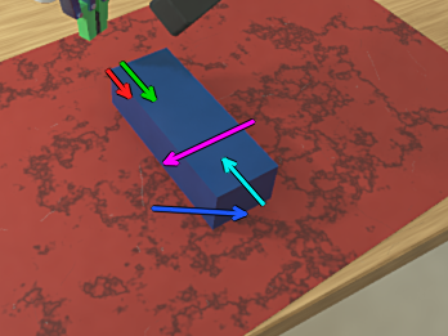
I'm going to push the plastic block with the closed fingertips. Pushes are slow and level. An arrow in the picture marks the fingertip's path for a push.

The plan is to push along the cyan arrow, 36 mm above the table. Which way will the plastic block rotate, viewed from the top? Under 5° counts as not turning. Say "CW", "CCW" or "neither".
neither
